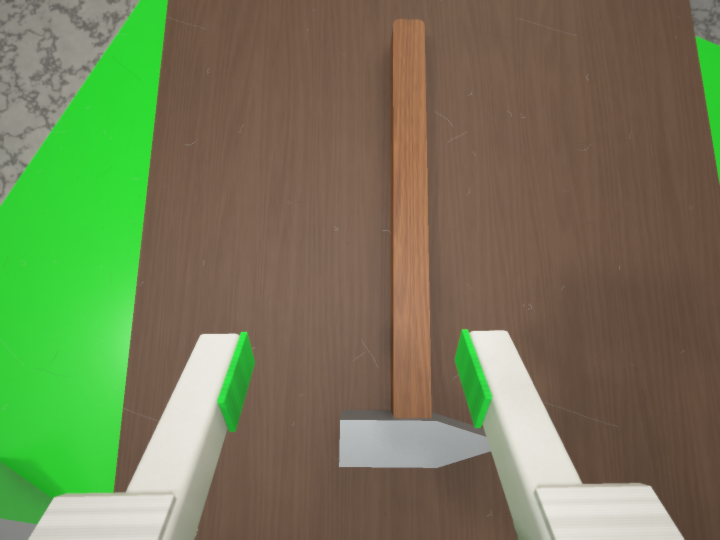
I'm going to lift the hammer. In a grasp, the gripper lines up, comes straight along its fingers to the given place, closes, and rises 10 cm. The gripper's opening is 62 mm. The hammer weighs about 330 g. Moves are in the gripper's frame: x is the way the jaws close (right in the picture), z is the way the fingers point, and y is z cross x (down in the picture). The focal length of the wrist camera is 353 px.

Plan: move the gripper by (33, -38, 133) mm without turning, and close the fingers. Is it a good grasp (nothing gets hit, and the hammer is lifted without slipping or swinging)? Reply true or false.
false

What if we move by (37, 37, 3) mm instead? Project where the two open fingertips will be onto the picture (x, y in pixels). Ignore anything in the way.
(373, 408) and (539, 405)

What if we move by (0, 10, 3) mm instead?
(259, 360) and (450, 358)
